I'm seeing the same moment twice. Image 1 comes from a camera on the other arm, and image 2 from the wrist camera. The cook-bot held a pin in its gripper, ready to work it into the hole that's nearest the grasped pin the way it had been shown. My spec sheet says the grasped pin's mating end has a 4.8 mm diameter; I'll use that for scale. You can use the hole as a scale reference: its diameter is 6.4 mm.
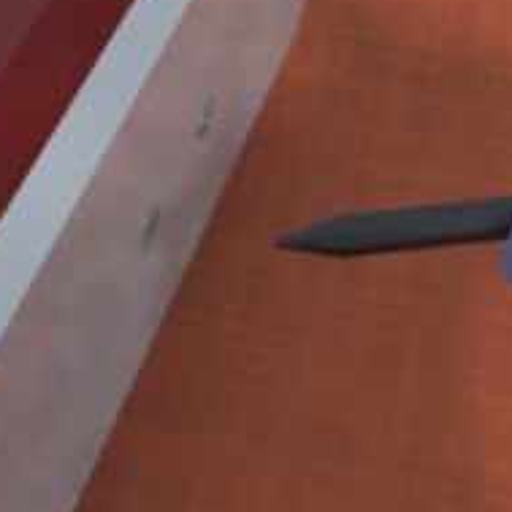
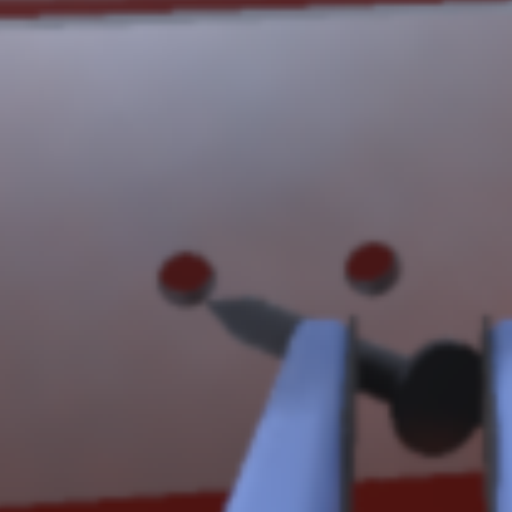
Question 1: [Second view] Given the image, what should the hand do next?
Swing the pin's rear end 29° left, pivoting on its tip. Shift the pin 2 mm left and 2 mm away from the camera. Then push it straight in.
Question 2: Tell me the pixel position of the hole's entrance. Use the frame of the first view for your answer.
(150, 231)
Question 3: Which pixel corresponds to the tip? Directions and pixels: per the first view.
(273, 243)
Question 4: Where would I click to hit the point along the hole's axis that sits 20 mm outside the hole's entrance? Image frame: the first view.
(327, 284)
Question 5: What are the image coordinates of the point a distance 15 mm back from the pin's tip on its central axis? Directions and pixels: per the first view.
(408, 228)
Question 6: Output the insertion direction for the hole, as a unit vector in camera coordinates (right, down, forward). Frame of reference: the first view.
[-0.94, -0.27, 0.23]
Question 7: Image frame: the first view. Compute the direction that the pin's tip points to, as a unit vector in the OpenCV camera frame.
[-0.99, 0.10, -0.12]
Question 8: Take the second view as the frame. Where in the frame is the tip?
(208, 303)
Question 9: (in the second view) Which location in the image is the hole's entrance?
(186, 279)
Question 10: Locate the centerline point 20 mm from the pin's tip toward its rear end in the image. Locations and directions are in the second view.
(326, 351)
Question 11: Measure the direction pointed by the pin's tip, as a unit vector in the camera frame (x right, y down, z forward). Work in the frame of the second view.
[-0.63, -0.23, 0.74]
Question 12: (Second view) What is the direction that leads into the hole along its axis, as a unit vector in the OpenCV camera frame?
[-0.17, -0.36, 0.92]
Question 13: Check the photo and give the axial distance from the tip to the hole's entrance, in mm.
13 mm
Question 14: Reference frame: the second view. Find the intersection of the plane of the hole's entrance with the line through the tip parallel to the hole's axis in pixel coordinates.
(199, 260)
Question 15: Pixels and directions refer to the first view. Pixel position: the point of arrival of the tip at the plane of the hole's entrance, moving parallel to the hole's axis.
(156, 208)
